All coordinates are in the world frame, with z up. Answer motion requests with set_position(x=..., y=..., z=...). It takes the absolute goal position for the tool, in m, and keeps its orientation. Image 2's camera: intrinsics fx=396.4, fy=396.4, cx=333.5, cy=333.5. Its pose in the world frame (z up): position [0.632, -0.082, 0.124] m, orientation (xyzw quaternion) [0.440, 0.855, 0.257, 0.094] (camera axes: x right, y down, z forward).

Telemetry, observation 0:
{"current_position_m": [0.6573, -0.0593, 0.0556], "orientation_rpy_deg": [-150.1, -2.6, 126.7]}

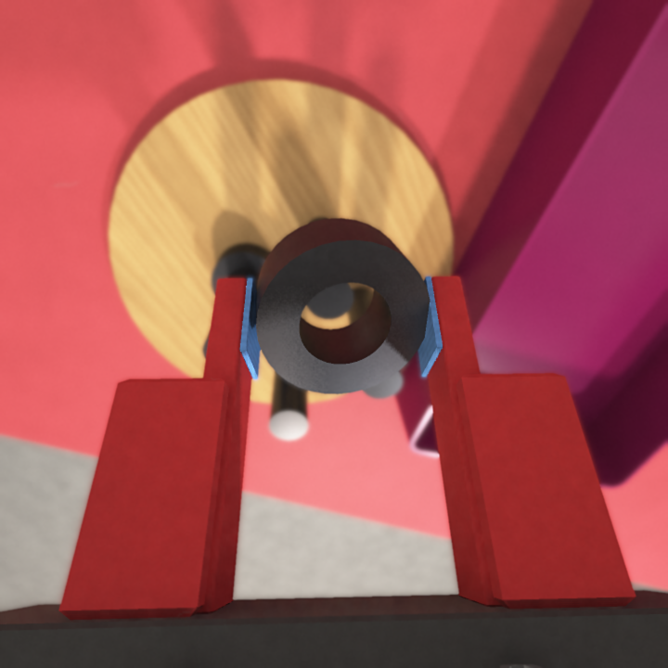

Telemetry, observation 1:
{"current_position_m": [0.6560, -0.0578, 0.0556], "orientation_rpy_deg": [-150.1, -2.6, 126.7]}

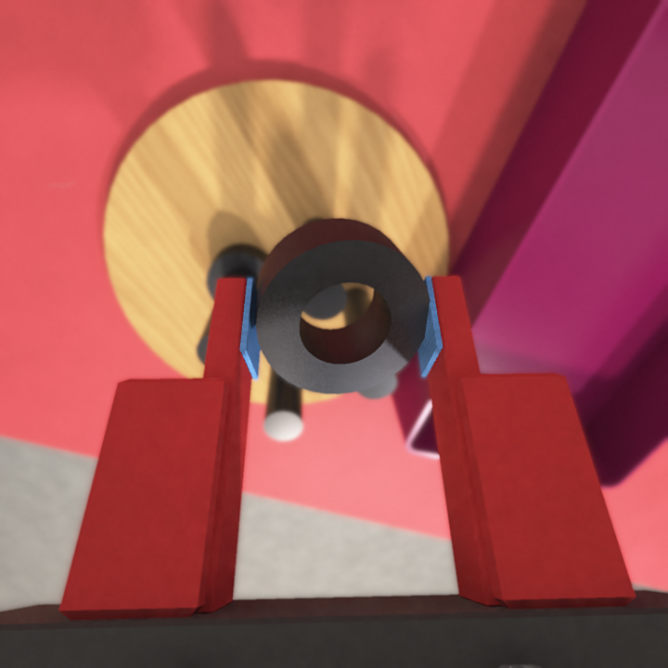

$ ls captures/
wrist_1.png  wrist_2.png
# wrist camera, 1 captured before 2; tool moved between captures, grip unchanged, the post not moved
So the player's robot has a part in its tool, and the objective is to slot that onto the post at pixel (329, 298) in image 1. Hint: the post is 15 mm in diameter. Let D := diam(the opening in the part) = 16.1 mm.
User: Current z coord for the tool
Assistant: 0.0556
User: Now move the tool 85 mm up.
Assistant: set_position(x=0.6560, y=-0.0578, z=0.1406)
